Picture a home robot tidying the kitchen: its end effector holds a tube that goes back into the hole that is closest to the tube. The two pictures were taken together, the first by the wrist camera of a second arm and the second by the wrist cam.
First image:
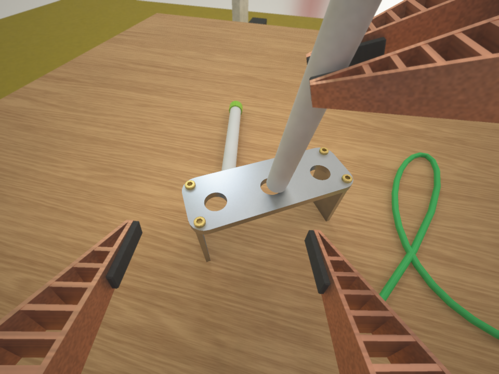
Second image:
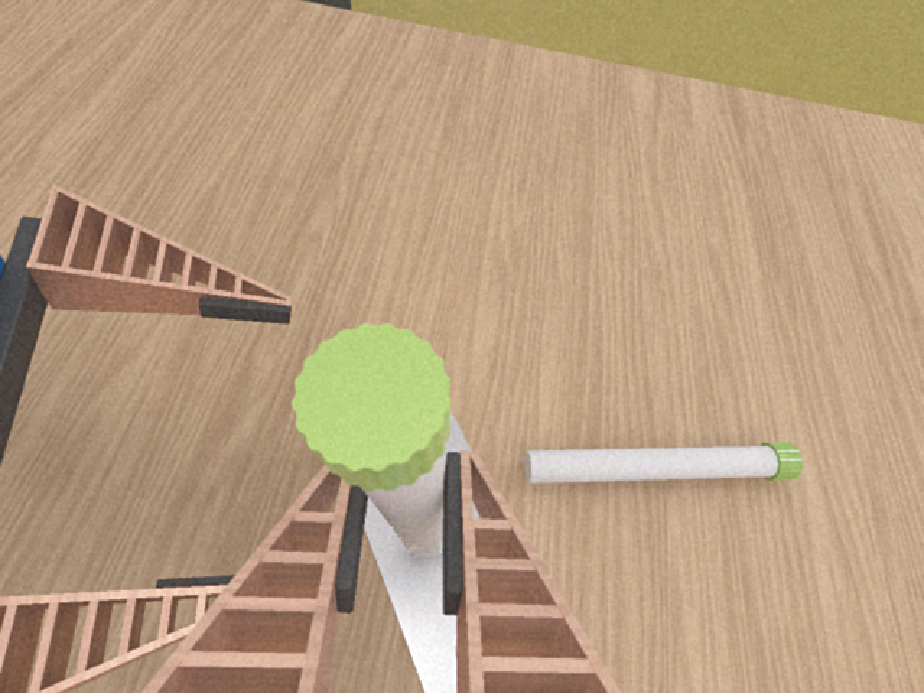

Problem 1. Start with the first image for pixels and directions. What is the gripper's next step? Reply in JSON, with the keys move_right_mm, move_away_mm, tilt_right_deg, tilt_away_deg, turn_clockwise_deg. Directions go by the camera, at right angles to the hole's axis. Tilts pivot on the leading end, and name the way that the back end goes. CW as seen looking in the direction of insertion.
{"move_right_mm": -2.8, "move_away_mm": -0.2, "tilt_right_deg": -7, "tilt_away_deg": 5, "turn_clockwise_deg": 0}
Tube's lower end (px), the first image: [276, 184]
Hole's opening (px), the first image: [271, 186]
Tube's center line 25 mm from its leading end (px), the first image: [287, 157]
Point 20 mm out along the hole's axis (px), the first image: [274, 162]
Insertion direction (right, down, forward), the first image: [-0.02, 0.62, 0.78]
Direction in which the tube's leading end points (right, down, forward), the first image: [-0.13, 0.53, 0.84]
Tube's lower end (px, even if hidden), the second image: [427, 536]
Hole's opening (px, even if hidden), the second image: [427, 527]
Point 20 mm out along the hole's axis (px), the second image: [431, 506]
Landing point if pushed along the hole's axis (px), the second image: [426, 537]
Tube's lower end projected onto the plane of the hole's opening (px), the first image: [275, 186]
